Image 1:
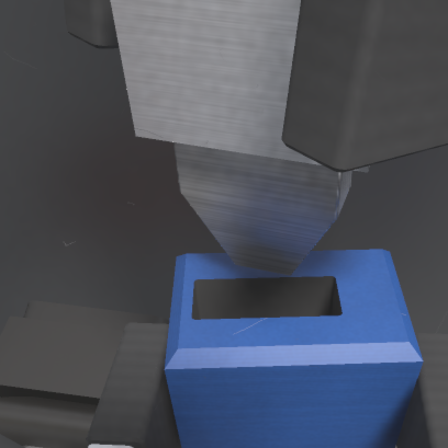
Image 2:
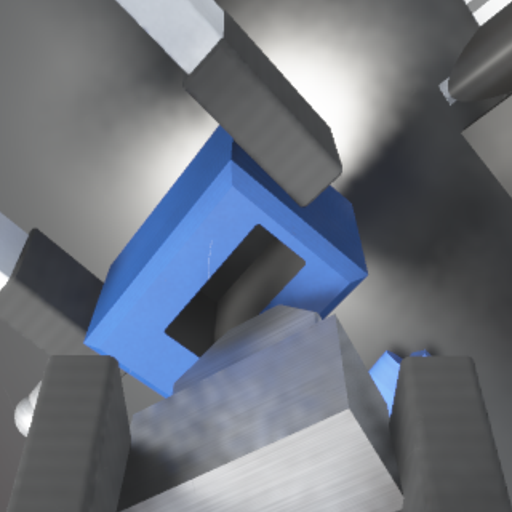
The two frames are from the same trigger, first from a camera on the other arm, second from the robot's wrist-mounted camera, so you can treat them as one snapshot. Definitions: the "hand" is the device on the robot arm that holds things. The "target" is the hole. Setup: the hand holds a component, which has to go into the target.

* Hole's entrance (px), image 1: (266, 297)
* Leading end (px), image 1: (266, 263)
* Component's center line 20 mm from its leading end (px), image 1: (265, 155)
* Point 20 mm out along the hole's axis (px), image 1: (265, 193)
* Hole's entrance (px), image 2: (232, 298)
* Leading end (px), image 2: (258, 327)
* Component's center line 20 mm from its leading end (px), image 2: (258, 392)
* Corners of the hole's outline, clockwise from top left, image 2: (257, 222), (307, 262), (210, 365), (162, 332)
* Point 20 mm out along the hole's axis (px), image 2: (228, 360)
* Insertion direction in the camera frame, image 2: [0.04, -0.63, 0.78]
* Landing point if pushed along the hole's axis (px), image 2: (259, 319)
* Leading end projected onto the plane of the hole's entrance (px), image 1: (266, 275)

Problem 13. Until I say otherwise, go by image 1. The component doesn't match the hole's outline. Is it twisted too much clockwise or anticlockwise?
clockwise

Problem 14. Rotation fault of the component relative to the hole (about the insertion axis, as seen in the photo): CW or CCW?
CW

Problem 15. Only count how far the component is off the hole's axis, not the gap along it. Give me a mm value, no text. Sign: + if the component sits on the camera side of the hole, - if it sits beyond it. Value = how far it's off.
-6.1

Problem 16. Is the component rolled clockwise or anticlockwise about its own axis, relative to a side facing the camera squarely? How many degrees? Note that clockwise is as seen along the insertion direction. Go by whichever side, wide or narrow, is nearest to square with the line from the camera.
17.6 degrees clockwise

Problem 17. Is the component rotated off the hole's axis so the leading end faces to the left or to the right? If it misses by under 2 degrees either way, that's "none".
none

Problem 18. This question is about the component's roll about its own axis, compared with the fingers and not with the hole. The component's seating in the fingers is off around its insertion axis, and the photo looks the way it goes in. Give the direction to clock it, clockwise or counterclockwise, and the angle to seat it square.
clockwise, 30.2°

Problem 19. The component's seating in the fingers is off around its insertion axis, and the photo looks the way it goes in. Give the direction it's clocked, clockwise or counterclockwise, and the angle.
counterclockwise, 30.2°

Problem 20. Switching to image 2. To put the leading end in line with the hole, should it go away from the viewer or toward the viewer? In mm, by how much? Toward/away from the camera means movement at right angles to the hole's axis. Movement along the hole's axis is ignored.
3.9 mm toward

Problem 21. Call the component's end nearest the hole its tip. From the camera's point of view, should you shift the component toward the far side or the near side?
The near side
